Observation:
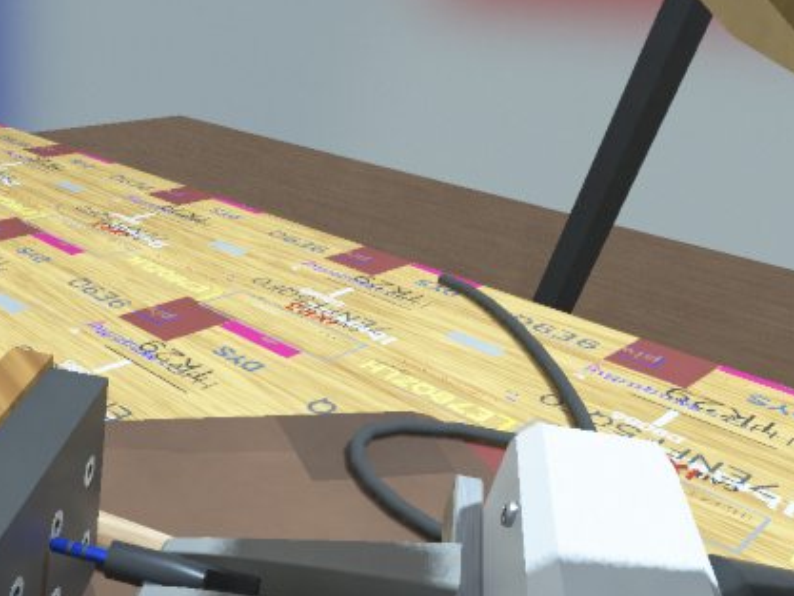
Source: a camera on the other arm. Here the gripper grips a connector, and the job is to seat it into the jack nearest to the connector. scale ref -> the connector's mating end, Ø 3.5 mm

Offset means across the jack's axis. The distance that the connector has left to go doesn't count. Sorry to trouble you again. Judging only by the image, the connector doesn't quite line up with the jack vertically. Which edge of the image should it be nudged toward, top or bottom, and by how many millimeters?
Top, 4.0 mm

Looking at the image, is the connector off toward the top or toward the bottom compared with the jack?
It's off toward the bottom of the image.

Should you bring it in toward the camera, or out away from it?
Out away from it

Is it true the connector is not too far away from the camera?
Yes

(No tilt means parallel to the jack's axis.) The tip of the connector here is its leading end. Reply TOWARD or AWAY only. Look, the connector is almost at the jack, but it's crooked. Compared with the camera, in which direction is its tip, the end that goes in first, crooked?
AWAY

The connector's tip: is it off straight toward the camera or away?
Away, by 5°.
